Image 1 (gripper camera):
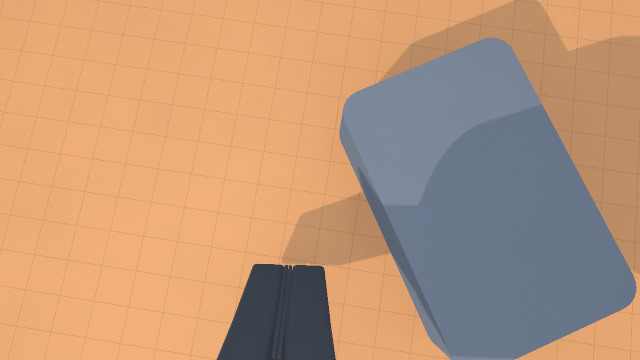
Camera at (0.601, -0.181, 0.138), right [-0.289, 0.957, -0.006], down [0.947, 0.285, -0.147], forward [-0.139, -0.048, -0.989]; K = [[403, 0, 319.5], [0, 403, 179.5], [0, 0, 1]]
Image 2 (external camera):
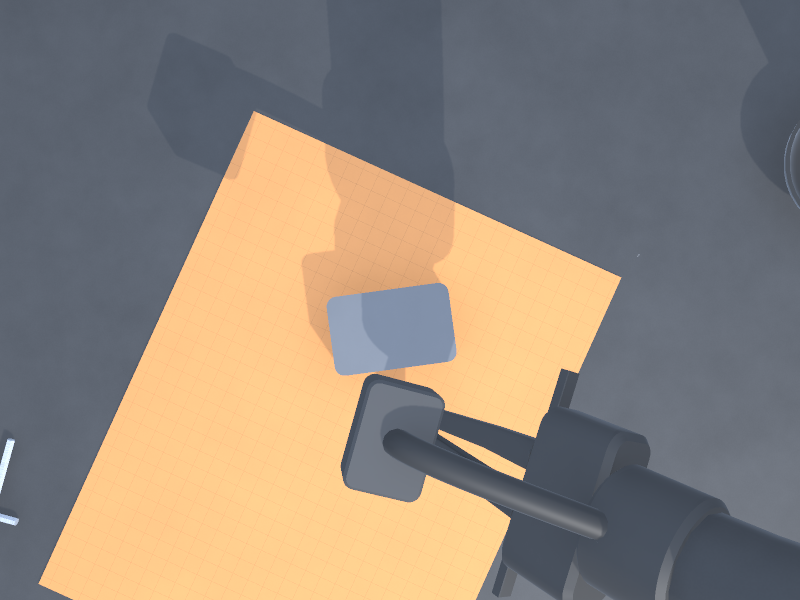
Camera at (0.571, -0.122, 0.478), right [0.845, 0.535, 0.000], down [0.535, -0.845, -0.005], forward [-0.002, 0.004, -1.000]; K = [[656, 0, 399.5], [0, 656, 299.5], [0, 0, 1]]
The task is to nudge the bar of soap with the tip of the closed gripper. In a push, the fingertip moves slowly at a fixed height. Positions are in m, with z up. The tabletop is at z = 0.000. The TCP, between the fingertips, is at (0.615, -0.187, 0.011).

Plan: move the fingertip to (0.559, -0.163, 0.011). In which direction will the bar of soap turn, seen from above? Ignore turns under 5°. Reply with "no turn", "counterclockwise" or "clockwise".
clockwise

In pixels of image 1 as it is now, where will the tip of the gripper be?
(412, 132)
